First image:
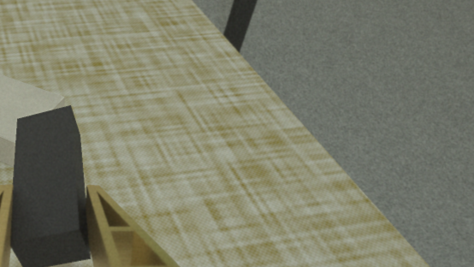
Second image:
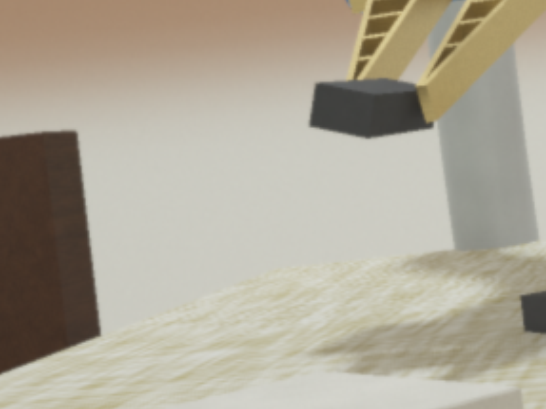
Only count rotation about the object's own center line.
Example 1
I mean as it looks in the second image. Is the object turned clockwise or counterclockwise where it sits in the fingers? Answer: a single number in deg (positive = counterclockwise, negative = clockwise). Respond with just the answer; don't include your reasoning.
-18
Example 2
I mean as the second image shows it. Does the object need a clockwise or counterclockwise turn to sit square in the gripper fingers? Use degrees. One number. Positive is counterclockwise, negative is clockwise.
18
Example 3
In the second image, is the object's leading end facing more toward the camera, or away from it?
toward
